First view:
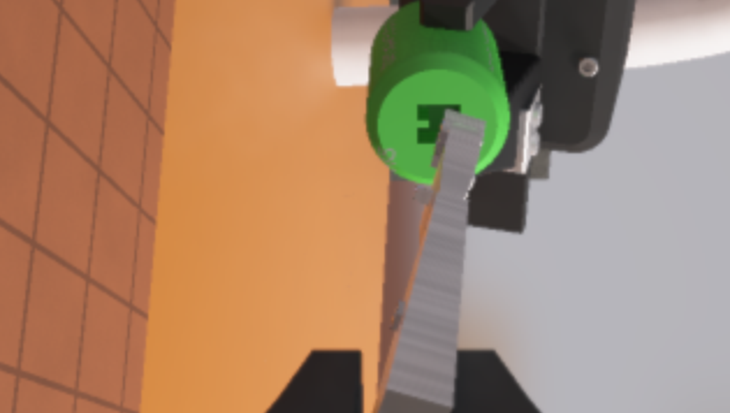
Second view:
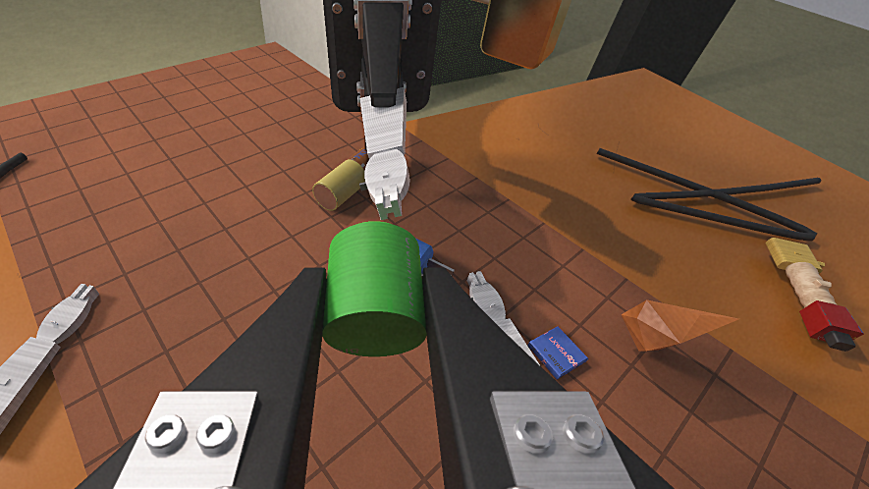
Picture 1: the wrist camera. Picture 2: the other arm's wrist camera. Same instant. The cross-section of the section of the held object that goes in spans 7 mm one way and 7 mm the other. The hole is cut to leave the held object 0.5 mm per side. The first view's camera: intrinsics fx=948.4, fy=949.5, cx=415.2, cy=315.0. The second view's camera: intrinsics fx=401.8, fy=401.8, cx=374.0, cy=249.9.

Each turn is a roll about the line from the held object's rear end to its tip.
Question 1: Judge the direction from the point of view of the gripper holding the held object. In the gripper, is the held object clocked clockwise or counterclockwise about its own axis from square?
Clockwise
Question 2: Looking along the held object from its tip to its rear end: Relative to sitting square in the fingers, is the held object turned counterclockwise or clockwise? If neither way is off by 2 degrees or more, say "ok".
Counterclockwise
